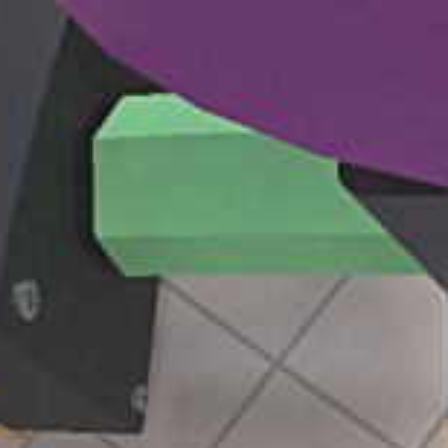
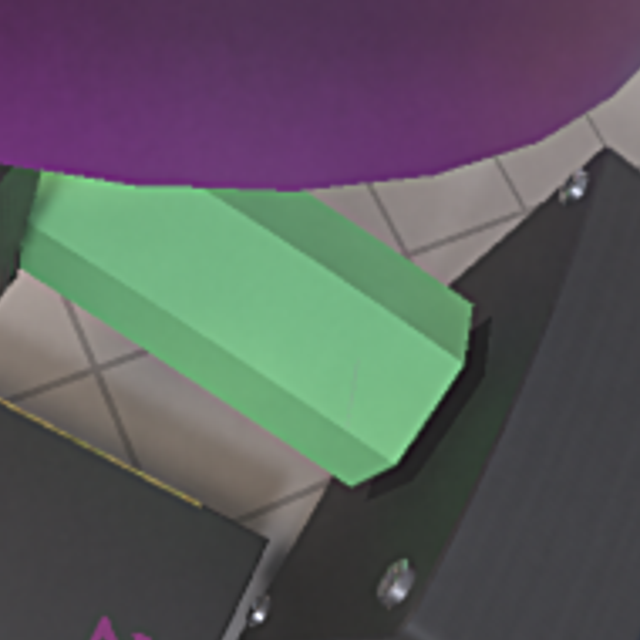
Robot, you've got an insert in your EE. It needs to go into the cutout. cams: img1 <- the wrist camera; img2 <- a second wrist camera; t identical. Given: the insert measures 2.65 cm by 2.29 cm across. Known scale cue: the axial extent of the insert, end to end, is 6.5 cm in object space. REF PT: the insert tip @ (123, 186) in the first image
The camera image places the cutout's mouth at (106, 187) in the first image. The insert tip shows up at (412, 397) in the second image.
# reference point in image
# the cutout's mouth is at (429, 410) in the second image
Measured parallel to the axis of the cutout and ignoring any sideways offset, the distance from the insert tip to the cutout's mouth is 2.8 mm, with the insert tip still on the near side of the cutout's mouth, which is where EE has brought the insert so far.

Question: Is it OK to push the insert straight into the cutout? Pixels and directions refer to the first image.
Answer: Yes. It's lined up and straight, so guide it straight in.
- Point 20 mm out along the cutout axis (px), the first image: (236, 183)
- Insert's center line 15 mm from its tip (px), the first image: (220, 183)
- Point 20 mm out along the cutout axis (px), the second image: (295, 318)
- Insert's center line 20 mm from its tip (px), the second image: (276, 304)
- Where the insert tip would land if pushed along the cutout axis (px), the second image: (430, 409)
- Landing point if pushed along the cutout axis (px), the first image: (106, 187)
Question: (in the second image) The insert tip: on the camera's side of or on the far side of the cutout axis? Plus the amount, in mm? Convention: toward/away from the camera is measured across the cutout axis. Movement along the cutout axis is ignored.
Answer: 0.1 mm to the camera's side
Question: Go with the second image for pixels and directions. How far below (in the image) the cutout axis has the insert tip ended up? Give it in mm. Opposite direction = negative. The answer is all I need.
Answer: -0.1
